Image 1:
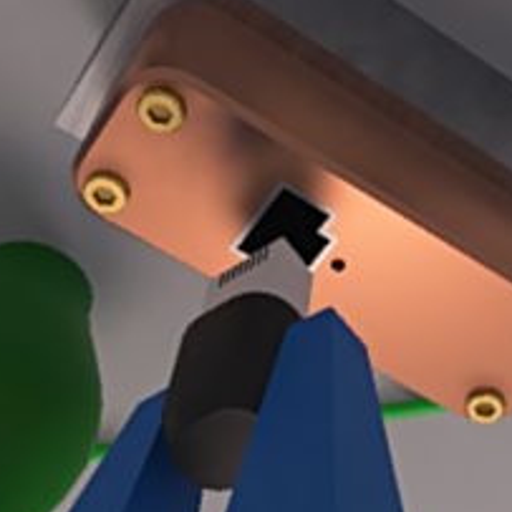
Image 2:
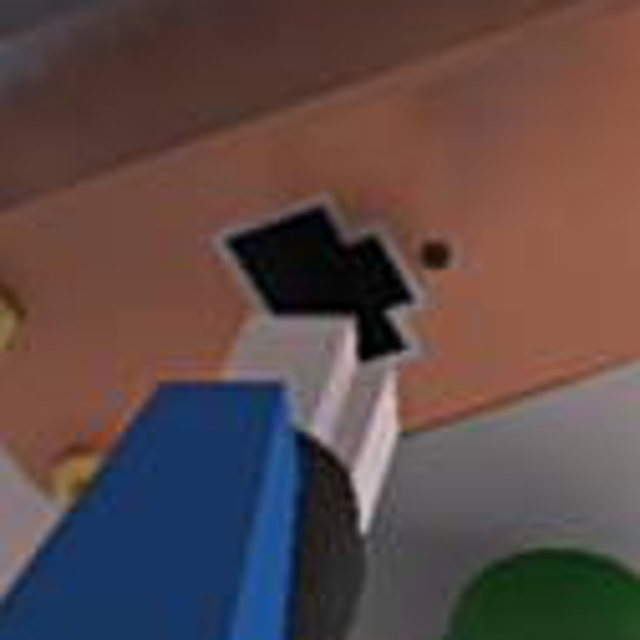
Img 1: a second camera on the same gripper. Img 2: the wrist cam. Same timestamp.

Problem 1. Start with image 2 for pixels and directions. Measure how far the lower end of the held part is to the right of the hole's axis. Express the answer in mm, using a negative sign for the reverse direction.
1.1

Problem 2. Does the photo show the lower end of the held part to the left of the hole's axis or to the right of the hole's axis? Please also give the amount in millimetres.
right, 1.1 mm

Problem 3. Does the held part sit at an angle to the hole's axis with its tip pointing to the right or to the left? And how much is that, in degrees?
right, 4°

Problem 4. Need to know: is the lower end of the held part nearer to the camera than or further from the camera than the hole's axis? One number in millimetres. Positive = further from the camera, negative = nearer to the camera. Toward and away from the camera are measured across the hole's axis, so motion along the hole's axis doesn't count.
2.1

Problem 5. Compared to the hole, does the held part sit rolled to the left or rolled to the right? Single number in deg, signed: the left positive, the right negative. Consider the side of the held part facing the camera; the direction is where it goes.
-22

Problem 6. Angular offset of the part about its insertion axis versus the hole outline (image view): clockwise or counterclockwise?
clockwise

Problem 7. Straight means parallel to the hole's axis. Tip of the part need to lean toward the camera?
Yes

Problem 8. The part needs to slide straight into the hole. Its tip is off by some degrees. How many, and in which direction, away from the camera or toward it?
4 degrees, away from the camera.
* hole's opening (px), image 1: (283, 232)
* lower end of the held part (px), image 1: (261, 276)
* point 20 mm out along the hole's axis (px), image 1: (259, 325)
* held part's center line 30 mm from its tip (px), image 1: (232, 417)
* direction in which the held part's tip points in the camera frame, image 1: [-0.06, -0.55, 0.83]
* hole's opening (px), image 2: (317, 294)
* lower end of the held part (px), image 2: (310, 394)
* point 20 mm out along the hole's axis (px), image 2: (270, 483)
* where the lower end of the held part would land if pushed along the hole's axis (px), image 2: (327, 323)
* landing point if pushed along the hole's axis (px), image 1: (270, 241)
